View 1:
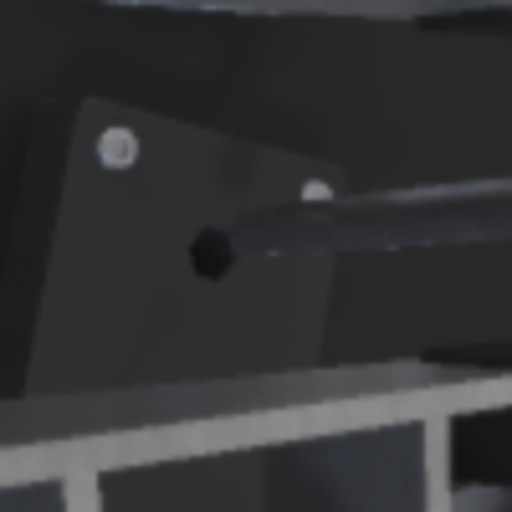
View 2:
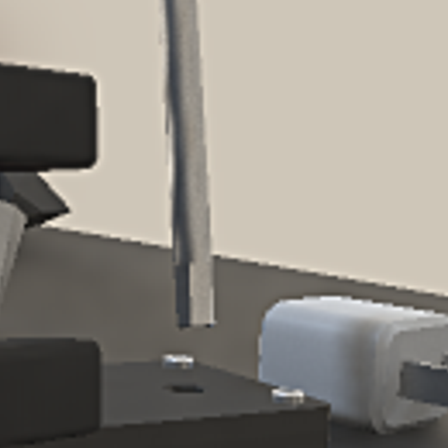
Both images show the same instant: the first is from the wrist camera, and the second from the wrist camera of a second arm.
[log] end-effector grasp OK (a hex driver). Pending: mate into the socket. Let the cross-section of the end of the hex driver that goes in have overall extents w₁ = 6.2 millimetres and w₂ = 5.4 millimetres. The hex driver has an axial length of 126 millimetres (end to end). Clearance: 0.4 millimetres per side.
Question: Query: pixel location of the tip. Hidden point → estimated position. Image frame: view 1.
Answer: [251, 232]
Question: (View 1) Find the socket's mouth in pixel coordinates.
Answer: [213, 253]
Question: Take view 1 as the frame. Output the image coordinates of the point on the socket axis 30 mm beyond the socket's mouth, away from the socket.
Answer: [369, 256]
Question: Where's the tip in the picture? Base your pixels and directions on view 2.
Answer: [196, 327]
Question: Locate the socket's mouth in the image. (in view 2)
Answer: [186, 388]
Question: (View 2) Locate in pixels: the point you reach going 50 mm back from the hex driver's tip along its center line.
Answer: [178, 16]
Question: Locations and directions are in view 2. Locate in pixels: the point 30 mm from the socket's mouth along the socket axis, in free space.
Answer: [196, 198]
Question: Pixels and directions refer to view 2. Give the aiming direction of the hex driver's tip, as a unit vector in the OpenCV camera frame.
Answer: [0.05, 1.00, -0.05]
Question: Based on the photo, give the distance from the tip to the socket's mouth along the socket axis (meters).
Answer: 0.0093 m
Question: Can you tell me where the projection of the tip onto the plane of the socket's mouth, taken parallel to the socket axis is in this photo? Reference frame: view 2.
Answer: [192, 385]
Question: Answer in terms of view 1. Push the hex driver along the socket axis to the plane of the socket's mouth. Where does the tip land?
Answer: [205, 231]
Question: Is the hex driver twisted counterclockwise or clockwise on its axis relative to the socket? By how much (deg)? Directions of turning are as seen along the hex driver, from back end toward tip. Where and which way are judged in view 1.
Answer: Hard to tell from this view: somewhere between 7° clockwise and 21° counterclockwise. I'd look again from closer, or from another side.
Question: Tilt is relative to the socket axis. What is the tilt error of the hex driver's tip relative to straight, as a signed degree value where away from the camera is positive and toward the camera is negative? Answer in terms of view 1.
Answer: +11°
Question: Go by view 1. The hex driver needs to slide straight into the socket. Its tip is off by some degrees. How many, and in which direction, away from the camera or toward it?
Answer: 11 degrees, away from the camera.
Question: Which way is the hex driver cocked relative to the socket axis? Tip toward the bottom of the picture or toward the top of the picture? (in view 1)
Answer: Down
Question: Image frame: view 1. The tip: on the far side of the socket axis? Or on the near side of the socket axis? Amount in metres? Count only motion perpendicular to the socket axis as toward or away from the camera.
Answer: Near side, 0.0013 m
